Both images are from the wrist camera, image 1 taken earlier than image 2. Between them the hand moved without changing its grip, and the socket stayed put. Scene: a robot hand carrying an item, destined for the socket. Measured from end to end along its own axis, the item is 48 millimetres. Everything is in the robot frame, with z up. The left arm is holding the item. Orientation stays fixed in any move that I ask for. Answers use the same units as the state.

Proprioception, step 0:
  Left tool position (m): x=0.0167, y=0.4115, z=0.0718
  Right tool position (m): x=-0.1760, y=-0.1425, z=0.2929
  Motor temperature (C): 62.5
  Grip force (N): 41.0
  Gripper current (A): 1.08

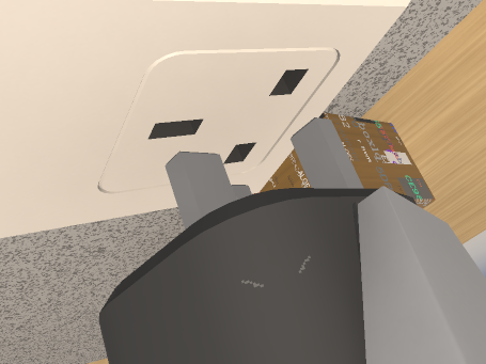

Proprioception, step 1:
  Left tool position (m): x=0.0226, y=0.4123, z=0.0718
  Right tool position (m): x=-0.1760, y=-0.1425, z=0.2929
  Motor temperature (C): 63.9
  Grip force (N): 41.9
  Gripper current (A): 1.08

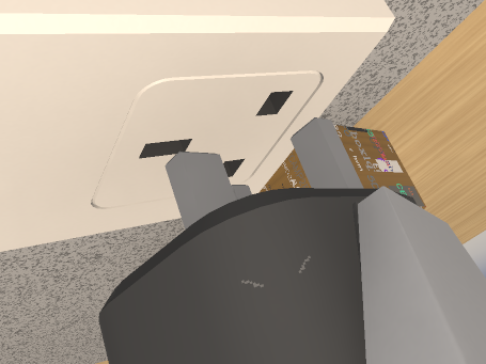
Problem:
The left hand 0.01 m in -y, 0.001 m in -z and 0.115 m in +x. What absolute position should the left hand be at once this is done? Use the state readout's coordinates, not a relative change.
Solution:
x=0.1376, y=0.4023, z=0.0708
